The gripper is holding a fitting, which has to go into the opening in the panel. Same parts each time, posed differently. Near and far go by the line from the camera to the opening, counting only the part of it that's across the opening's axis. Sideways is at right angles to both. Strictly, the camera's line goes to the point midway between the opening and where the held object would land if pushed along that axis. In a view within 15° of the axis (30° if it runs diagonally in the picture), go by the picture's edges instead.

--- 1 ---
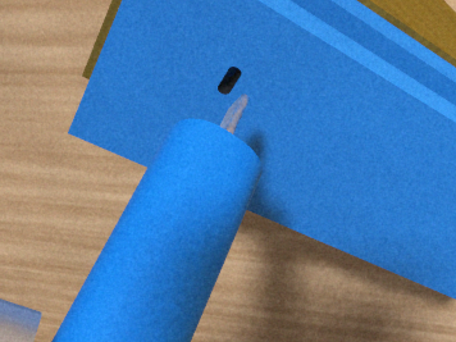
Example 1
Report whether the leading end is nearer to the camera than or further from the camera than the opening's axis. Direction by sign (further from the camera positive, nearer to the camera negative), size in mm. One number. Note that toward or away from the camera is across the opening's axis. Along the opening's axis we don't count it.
-3.3
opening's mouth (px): (229, 80)
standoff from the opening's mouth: 8.0 mm

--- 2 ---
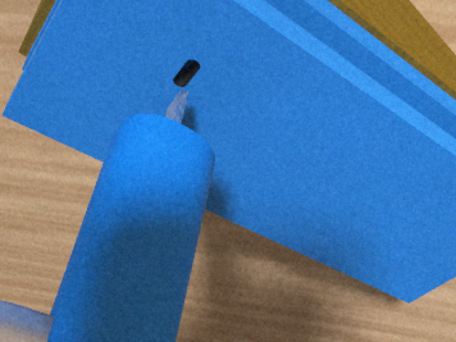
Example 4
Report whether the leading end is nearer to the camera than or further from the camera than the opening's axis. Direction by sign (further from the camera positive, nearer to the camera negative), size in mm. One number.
2.3
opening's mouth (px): (186, 73)
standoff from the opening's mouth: 3.6 mm
